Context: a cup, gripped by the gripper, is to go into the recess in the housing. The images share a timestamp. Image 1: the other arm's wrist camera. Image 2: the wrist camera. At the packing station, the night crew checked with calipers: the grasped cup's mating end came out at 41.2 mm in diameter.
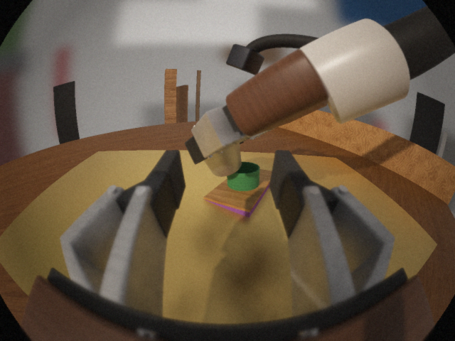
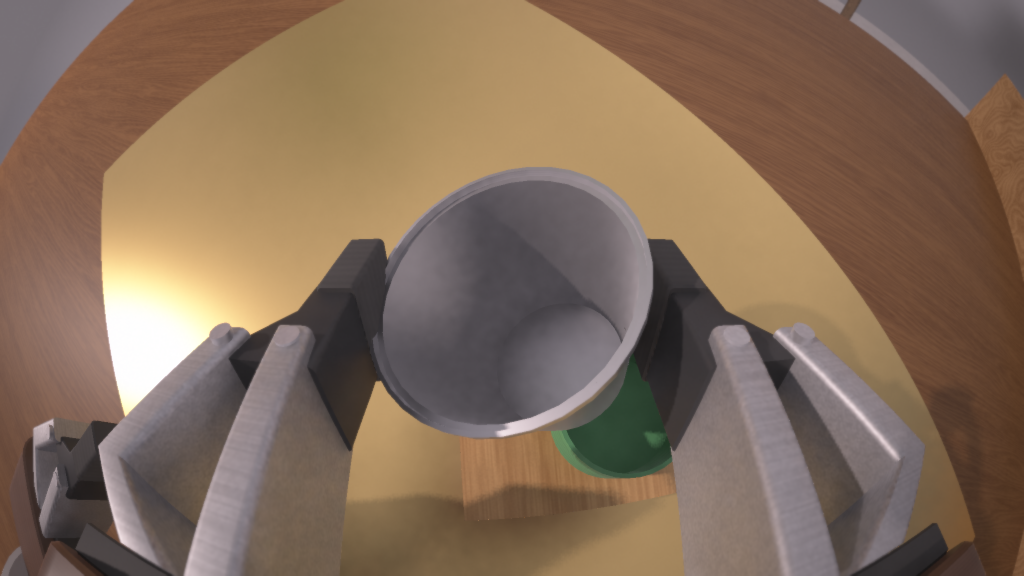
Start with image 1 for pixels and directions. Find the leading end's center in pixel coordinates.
[226, 166]
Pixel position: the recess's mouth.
[243, 167]
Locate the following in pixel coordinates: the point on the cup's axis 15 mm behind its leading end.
[222, 156]
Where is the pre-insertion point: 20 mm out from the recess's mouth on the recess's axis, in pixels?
[243, 153]
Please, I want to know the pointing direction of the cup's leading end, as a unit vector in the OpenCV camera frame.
[0.28, 0.75, 0.59]
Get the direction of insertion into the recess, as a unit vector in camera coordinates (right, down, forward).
[0.04, 0.92, 0.38]
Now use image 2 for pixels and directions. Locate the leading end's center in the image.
[558, 363]
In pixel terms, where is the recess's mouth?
[629, 404]
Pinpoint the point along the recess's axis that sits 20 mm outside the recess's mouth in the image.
[650, 390]
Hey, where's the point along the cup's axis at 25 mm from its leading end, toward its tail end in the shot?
[533, 331]
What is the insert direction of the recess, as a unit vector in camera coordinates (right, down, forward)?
[0.00, 0.46, 0.89]
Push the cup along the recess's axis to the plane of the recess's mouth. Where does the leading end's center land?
[556, 369]
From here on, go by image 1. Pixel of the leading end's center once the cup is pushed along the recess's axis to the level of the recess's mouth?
[226, 171]
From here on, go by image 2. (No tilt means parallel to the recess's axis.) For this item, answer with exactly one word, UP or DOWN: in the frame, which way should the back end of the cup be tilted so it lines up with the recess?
DOWN
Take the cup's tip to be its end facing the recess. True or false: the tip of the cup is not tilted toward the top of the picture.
True
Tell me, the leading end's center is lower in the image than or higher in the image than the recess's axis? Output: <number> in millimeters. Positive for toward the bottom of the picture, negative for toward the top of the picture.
-12.4
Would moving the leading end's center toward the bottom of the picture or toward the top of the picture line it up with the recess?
down
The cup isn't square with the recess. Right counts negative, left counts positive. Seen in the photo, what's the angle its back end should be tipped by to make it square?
-21°
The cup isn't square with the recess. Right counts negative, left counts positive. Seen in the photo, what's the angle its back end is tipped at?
21°
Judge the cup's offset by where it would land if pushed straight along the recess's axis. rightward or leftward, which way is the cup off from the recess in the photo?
leftward
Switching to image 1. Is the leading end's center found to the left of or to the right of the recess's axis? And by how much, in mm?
22.9 mm left
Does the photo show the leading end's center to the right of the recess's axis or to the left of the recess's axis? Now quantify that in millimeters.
22.9 mm left
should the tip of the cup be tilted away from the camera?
no
